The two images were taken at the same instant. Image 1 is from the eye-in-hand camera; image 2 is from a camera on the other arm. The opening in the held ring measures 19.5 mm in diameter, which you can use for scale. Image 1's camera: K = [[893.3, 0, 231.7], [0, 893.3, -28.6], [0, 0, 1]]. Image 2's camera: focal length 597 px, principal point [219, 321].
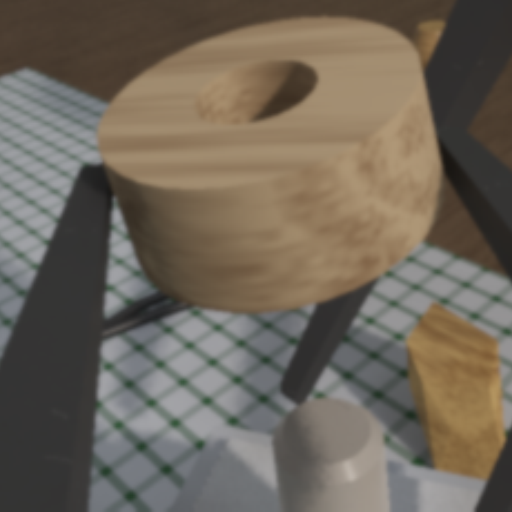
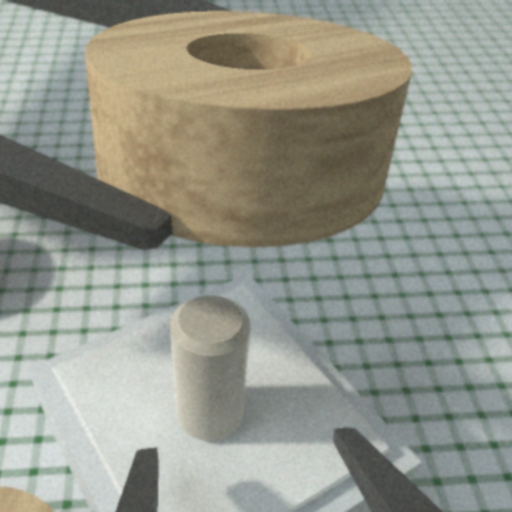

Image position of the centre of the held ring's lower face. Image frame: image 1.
[286, 201]
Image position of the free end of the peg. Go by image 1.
[326, 429]
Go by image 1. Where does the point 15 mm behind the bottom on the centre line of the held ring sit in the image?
[263, 120]
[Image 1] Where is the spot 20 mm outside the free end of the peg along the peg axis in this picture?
[316, 325]
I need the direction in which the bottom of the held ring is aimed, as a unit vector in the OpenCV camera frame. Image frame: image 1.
[0.25, 0.91, 0.32]
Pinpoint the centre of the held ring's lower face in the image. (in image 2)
[240, 171]
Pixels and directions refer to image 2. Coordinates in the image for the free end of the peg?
[210, 318]
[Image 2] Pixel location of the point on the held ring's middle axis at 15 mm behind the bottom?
[246, 85]
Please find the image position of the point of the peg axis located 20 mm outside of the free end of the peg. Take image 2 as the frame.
[211, 253]
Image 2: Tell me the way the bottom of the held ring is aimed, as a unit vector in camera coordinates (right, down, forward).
[-0.04, 0.77, 0.64]
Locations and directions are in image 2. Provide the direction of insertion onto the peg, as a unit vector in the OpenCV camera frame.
[-0.02, 0.66, 0.75]
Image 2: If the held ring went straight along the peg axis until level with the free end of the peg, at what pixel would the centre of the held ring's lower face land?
[233, 320]
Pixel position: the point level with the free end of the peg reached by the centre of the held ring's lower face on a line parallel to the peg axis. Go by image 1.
[308, 411]
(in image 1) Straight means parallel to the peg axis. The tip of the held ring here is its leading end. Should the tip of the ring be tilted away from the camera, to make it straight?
No
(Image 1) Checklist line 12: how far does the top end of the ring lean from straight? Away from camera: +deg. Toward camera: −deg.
-5°
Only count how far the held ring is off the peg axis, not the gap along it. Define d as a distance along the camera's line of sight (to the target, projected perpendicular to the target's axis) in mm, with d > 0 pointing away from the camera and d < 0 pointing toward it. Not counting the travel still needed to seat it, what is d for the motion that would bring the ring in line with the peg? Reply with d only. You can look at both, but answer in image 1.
-4.4
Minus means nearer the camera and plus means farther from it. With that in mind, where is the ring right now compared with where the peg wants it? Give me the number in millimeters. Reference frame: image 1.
+4.4 mm
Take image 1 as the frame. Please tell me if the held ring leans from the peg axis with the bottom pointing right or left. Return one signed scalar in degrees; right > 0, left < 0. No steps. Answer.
8
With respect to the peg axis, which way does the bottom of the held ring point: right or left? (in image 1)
right
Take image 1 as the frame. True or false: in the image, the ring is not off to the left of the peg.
False
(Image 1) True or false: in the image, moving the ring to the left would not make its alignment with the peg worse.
False
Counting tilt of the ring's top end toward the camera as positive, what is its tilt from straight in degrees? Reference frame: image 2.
-9°
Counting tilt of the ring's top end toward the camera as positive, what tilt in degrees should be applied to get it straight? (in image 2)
9°
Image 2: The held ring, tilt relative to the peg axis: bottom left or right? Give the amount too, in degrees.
1° left
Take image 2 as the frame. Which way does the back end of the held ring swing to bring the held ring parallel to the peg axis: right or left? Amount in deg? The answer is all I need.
1° left
